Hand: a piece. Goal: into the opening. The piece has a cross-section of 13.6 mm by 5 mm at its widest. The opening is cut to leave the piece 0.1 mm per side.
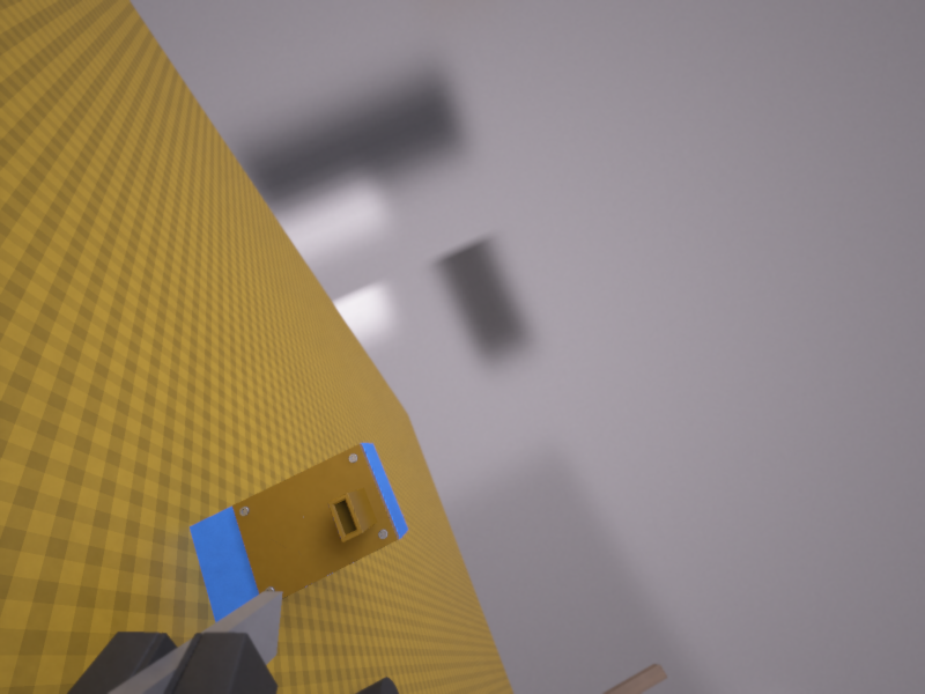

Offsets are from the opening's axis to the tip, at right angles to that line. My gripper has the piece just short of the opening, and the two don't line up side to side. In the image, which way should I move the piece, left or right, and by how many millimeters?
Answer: Left, 6.6 mm
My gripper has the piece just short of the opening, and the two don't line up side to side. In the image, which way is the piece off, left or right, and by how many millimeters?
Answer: Right, 6.6 mm
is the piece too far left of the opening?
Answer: no
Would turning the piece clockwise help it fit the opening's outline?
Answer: No.
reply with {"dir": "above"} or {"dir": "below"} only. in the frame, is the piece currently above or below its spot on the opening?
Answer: {"dir": "below"}
